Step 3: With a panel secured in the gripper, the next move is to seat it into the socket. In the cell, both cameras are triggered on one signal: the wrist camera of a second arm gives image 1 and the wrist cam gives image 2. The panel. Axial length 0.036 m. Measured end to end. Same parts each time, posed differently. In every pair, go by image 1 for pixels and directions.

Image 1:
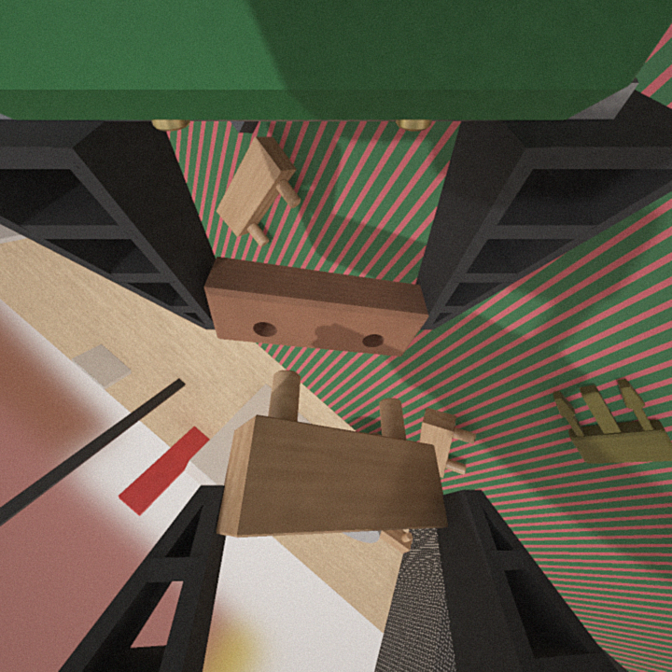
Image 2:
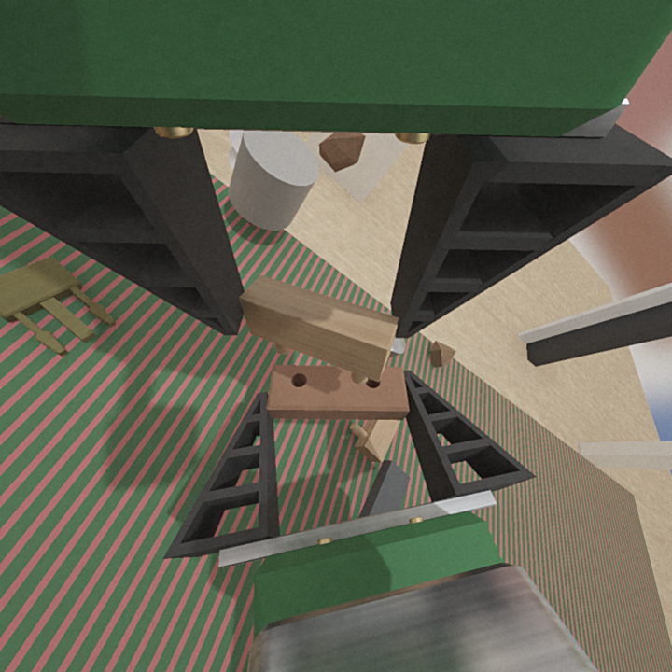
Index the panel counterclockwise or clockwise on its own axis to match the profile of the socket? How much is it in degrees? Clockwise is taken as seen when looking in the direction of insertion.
counterclockwise, 23 deg
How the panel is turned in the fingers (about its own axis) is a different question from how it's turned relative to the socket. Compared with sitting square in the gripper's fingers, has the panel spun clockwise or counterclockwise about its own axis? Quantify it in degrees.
clockwise, 23 deg
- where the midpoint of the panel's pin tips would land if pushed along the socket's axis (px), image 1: [342, 336]

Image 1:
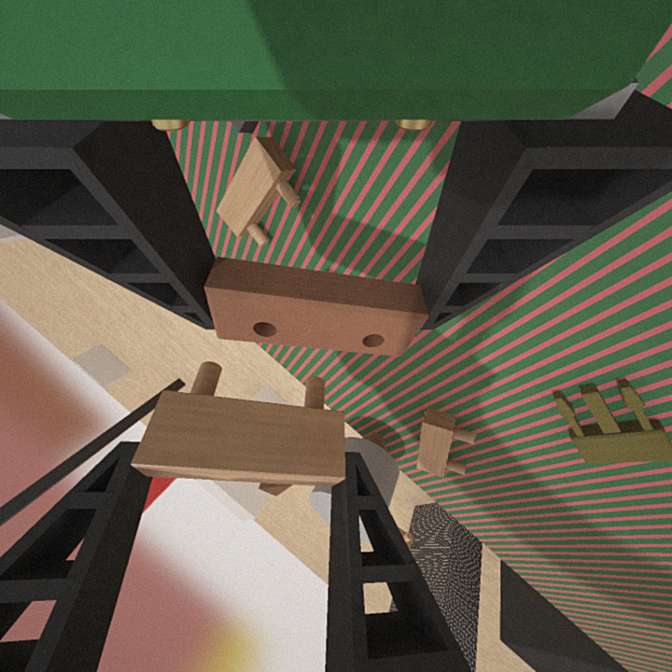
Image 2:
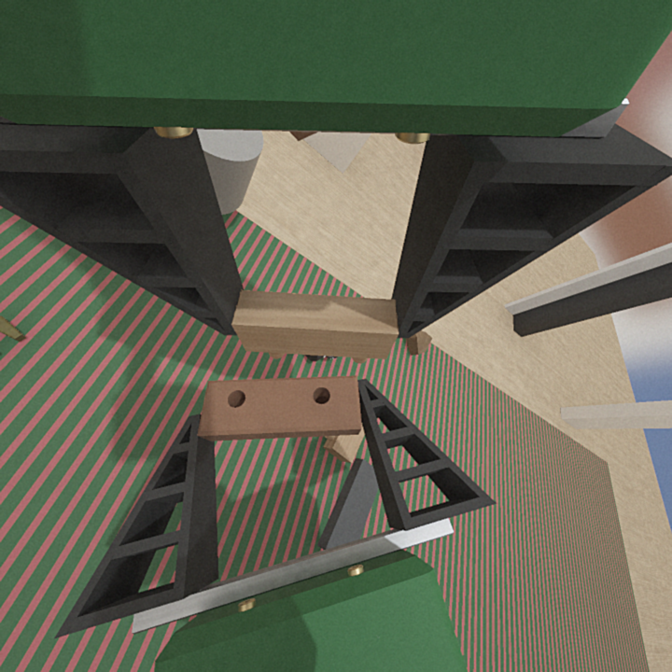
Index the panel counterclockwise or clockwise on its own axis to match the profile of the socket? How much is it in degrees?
counterclockwise, 5 deg
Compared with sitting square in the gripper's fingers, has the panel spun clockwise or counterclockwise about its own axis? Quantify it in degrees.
clockwise, 2 deg
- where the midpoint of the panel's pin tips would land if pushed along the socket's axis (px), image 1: [268, 357]

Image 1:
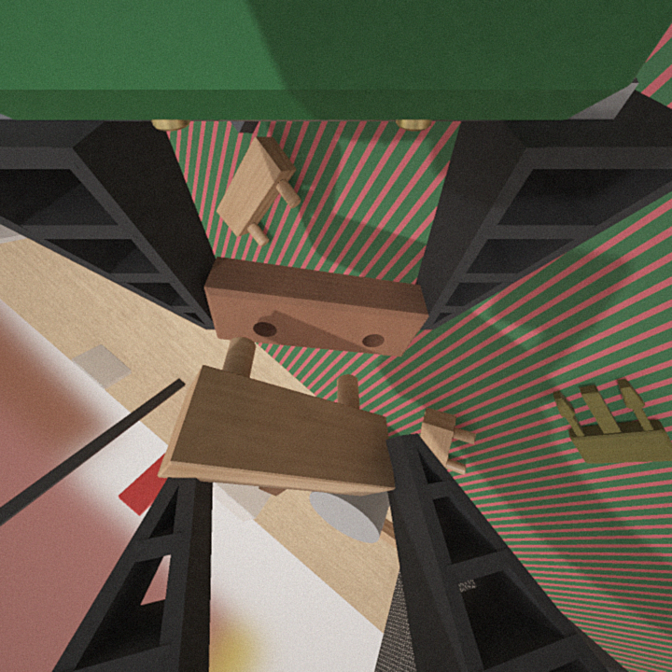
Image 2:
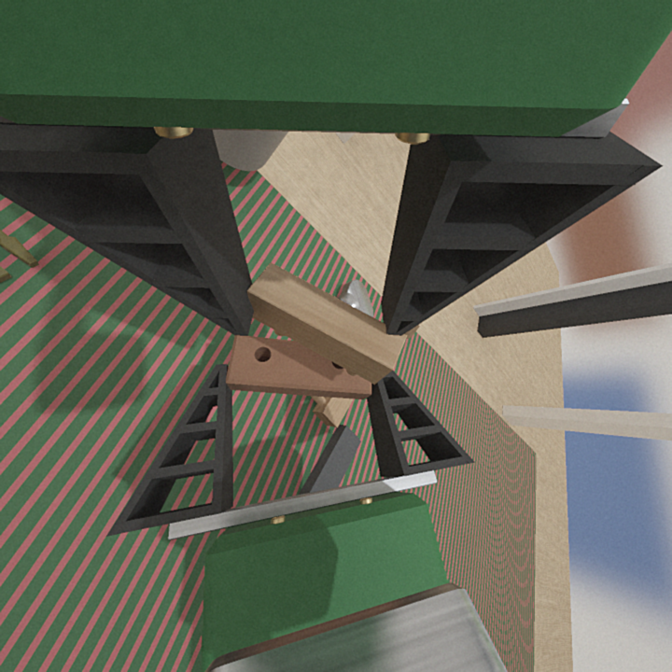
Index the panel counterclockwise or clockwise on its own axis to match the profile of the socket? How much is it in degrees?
counterclockwise, 25 deg
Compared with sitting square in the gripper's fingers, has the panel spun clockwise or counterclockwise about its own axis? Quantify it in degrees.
clockwise, 26 deg
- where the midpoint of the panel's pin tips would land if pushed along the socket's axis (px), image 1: [302, 335]

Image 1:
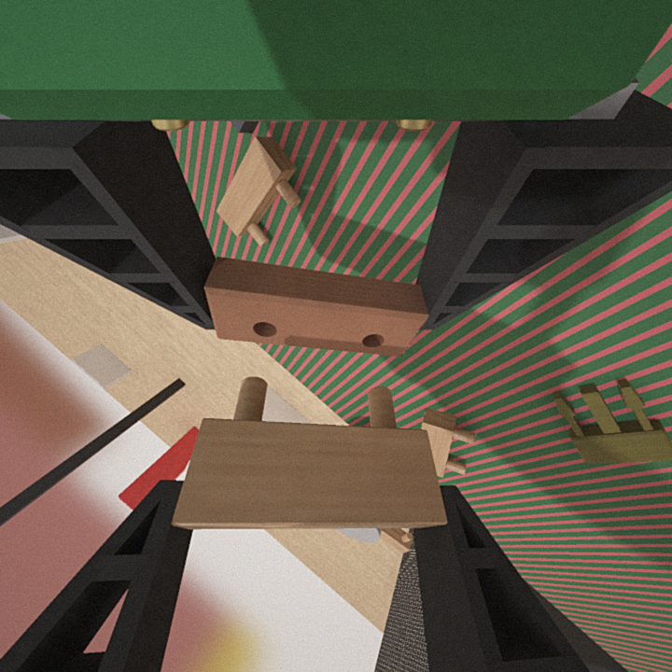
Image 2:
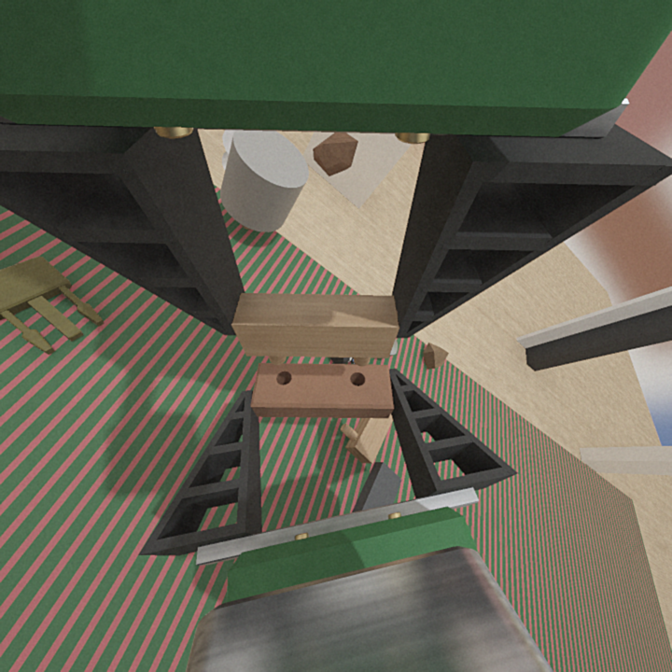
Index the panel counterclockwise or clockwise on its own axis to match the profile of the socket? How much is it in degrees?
0 deg
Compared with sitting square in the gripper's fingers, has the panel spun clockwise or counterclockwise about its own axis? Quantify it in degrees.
0 deg
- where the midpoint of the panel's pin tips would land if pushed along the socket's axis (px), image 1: [320, 335]

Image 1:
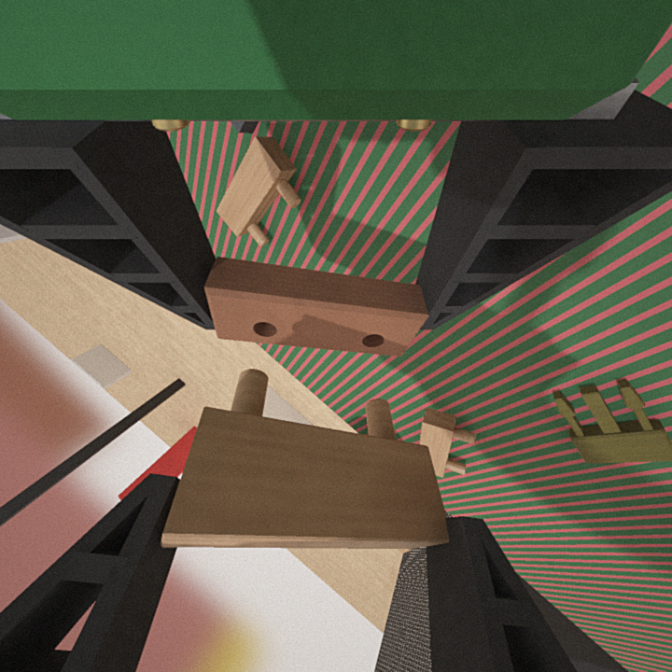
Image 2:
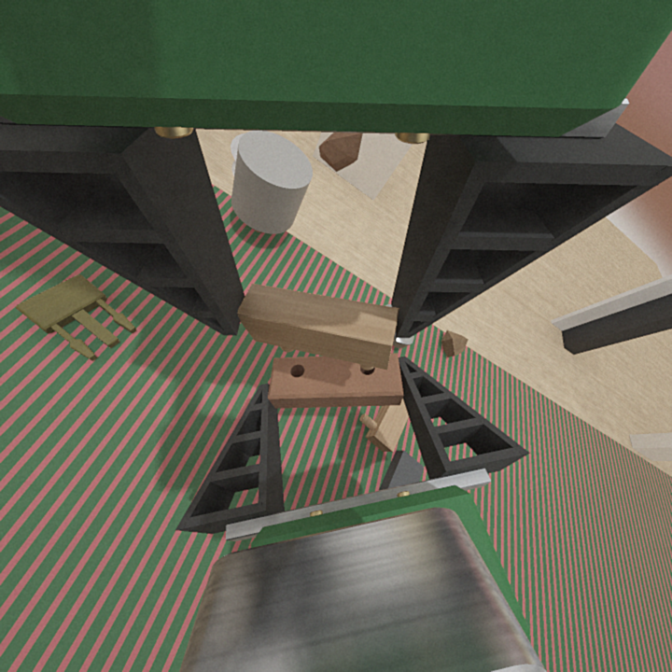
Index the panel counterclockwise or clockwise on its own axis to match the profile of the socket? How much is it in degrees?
counterclockwise, 16 deg
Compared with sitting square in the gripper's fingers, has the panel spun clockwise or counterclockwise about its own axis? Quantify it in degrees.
clockwise, 15 deg
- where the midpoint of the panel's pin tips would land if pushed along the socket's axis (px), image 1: [322, 328]

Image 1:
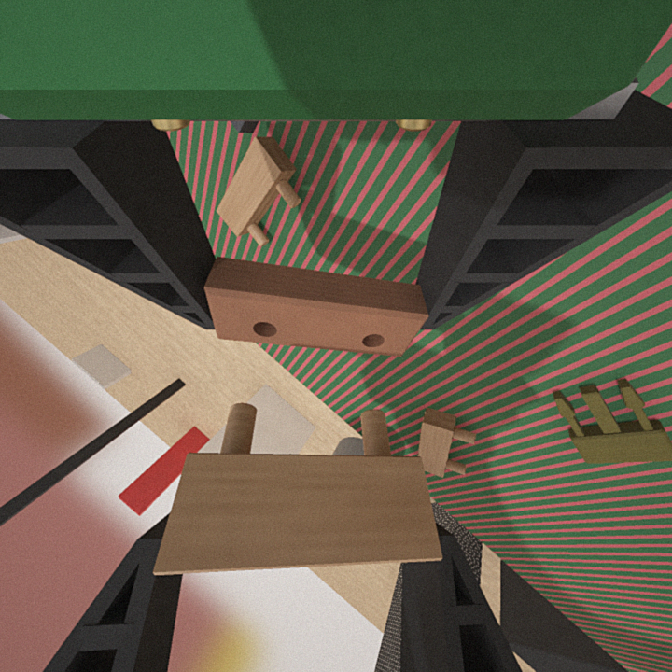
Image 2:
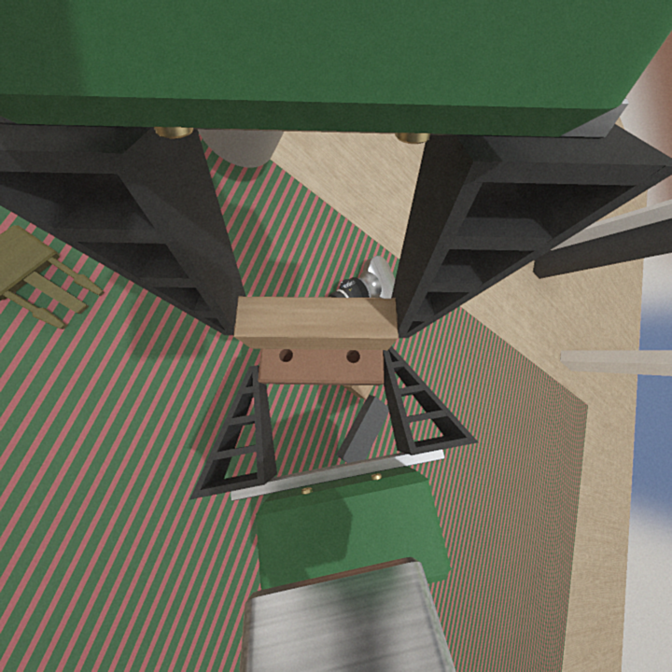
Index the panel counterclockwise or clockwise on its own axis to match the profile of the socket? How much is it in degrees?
0 deg
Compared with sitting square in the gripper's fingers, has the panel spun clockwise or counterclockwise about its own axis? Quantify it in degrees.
0 deg
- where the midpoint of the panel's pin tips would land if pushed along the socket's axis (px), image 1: [314, 339]
